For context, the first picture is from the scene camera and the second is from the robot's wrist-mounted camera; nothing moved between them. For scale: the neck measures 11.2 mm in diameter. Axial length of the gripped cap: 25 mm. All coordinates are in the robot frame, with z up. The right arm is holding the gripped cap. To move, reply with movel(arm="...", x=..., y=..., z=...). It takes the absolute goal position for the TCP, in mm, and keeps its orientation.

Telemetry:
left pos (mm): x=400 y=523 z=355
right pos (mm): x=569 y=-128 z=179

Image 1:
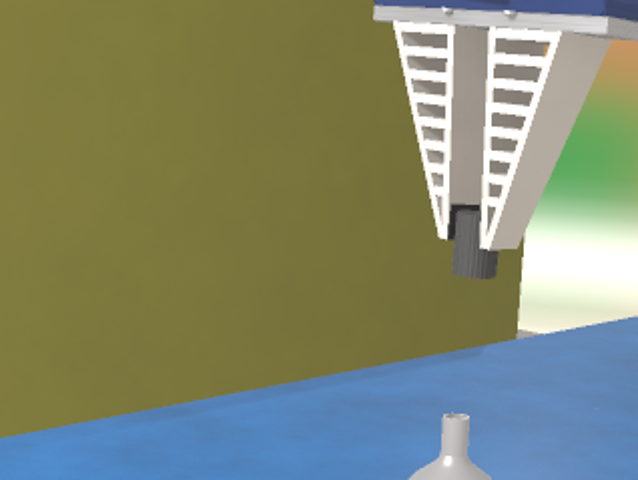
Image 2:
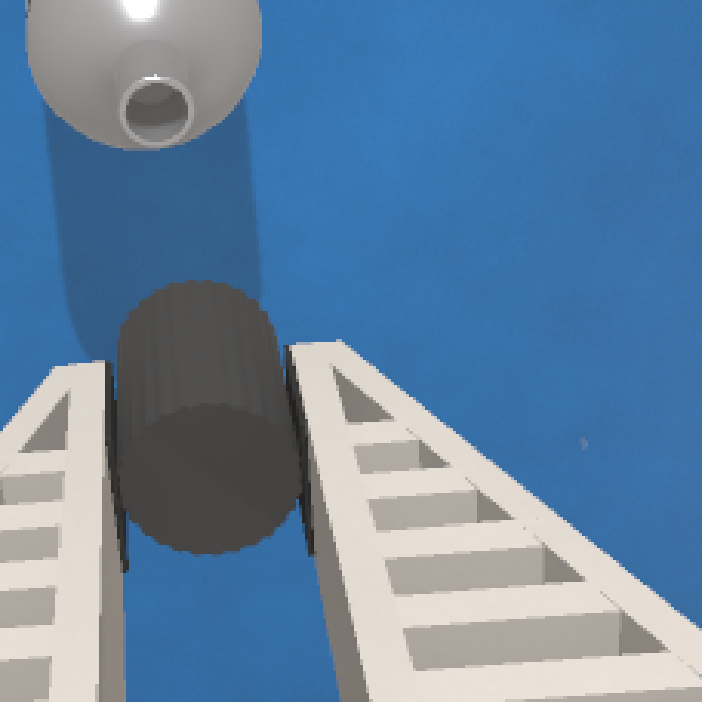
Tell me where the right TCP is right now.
x=569 y=-128 z=179
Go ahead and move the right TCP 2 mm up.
movel(arm="right", x=569, y=-128, z=181)
